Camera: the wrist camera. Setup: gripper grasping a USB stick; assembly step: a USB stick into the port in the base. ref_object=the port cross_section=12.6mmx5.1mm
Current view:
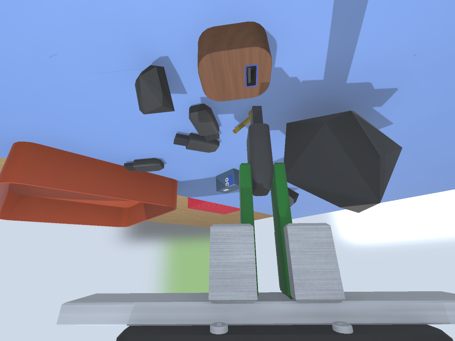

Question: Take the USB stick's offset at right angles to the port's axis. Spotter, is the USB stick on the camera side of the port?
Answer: No
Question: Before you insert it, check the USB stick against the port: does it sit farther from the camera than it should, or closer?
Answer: Farther
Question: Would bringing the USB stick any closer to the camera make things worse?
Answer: No
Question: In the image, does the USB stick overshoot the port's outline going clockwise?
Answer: Yes.
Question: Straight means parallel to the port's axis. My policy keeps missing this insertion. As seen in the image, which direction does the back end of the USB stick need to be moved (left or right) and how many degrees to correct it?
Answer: Right, 3.1 degrees
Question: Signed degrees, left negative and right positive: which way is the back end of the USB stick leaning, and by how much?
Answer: -3.1°
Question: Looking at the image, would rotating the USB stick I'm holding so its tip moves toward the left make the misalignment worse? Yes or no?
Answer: No
